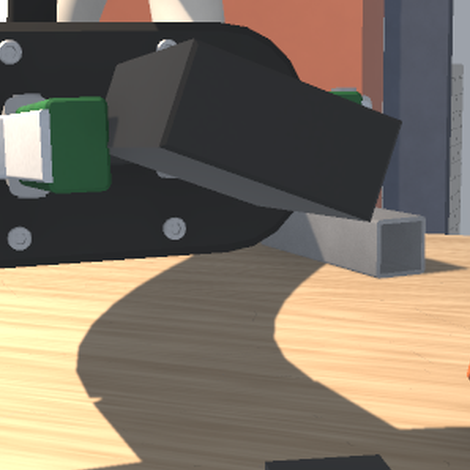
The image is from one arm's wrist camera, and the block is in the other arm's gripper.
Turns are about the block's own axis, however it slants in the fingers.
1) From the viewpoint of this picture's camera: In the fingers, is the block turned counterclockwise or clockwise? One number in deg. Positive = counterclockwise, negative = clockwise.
-21
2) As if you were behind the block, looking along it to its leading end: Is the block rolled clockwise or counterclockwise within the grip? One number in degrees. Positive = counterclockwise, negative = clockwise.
21
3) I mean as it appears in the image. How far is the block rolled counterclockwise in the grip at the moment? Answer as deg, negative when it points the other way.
-21
